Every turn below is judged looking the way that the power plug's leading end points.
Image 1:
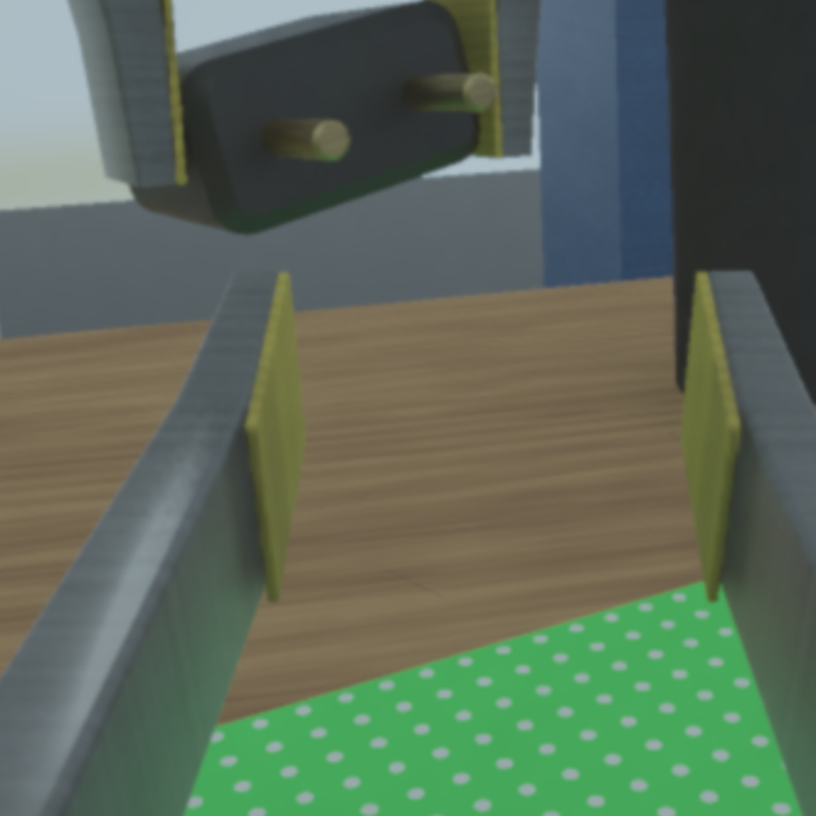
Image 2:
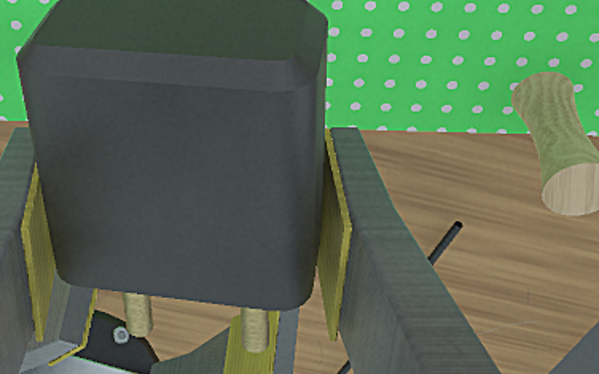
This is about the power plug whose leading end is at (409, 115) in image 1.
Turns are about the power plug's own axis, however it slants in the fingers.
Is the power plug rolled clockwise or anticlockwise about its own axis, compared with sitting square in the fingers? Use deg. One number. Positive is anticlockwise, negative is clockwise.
-13

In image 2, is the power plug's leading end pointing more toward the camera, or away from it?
Away
